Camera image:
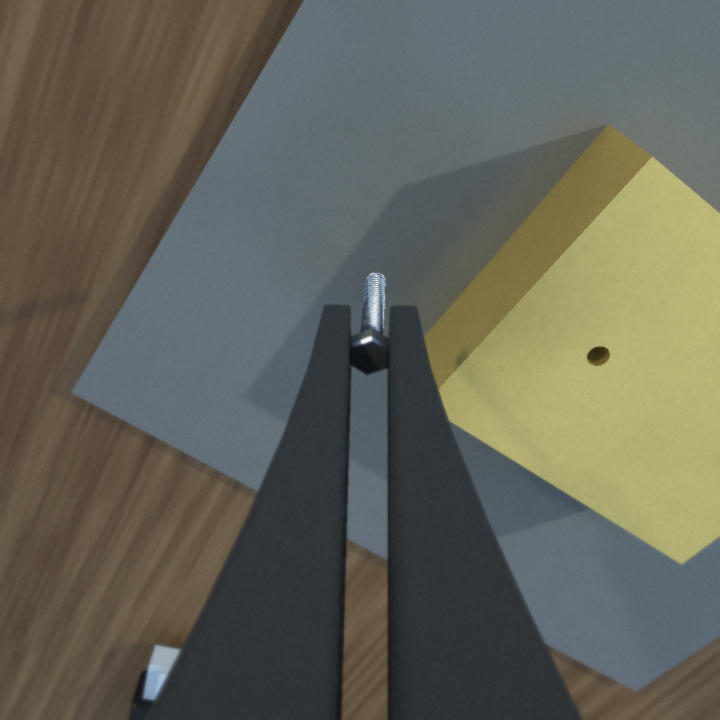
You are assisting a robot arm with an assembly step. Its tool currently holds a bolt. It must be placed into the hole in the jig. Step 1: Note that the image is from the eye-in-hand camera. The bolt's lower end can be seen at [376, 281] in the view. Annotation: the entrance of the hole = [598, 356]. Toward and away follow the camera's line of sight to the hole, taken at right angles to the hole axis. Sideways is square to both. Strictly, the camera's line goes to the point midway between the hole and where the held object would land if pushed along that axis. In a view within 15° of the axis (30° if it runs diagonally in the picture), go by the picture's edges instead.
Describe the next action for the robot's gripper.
Move the bolt 28.8 mm right and 29.4 mm away from the camera. Then slide it straight in.

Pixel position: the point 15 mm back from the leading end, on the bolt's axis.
[371, 328]

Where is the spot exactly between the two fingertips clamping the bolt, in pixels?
[370, 330]

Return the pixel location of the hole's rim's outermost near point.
[596, 346]

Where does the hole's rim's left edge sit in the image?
[587, 359]

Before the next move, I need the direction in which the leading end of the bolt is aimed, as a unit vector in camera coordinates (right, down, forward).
[0.06, -0.50, 0.87]

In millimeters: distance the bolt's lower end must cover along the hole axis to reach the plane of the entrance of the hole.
8.4 mm

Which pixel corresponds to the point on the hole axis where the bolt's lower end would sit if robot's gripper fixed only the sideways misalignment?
[613, 383]

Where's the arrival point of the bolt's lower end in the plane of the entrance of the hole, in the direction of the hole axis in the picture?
[376, 259]
